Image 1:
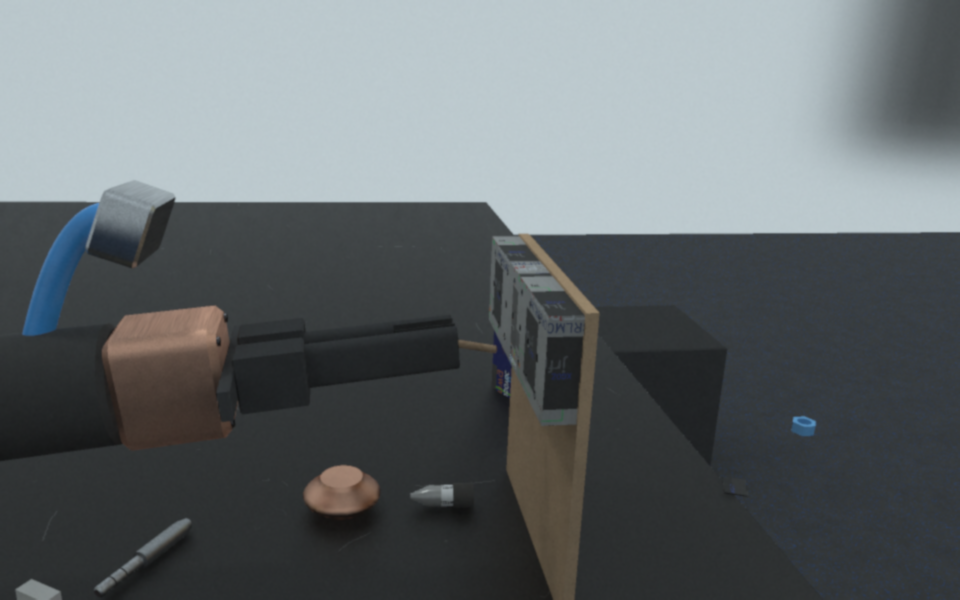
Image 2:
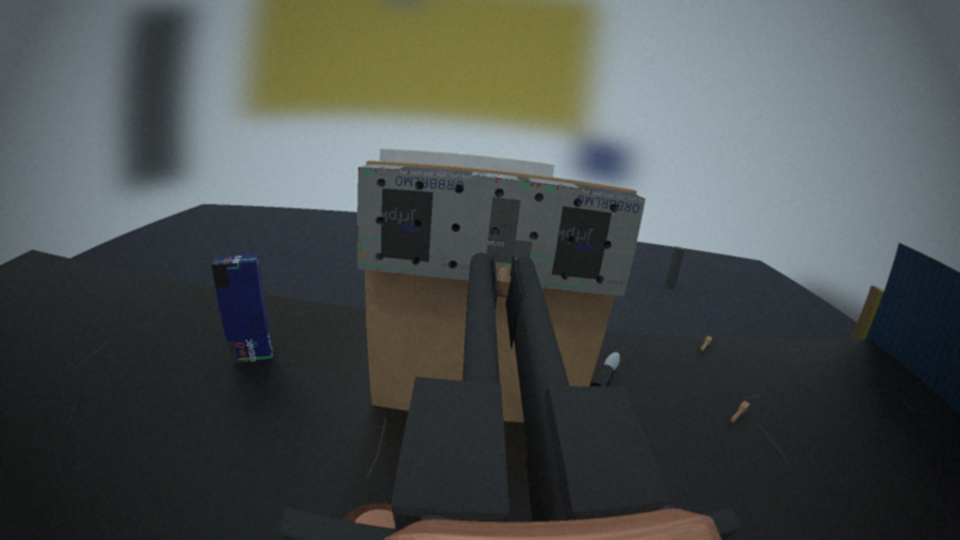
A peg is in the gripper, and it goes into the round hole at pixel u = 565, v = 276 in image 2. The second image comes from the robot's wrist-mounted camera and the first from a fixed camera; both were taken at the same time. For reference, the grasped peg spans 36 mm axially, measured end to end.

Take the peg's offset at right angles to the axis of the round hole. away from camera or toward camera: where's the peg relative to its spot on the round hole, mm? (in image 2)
toward camera, 15.8 mm
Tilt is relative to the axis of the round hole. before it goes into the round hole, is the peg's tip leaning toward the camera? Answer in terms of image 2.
no
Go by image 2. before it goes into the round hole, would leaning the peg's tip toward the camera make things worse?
no
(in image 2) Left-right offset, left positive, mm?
29.3 mm
